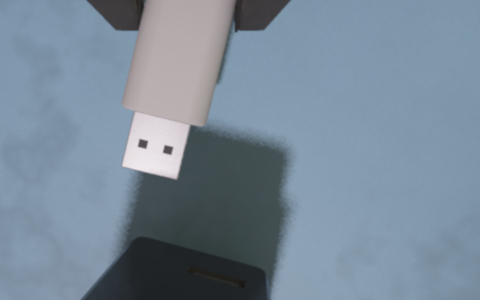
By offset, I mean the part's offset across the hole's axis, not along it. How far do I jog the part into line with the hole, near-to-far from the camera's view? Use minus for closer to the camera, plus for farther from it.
-5 mm
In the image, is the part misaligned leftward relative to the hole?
Yes
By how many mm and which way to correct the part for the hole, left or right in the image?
18 mm right
